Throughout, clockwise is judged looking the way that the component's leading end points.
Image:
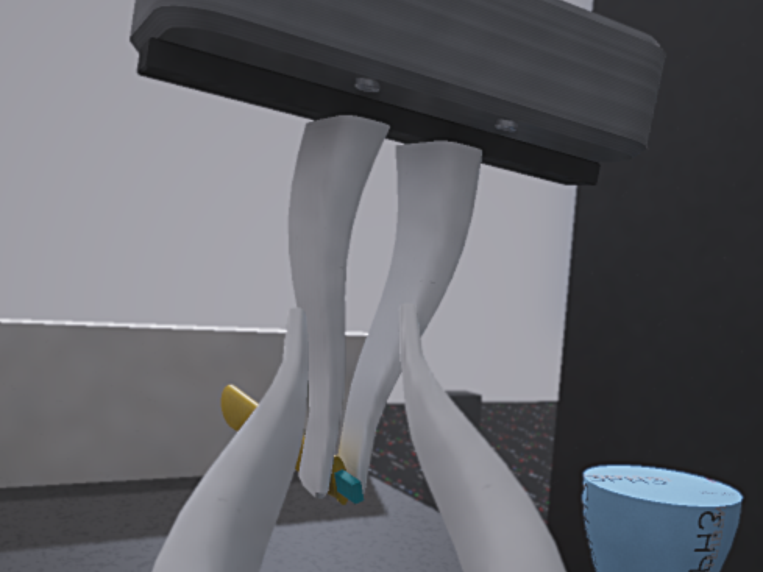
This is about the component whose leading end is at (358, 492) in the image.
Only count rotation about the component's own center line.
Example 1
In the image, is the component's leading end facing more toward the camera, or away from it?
toward

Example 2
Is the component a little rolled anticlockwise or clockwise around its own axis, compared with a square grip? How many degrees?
22° clockwise
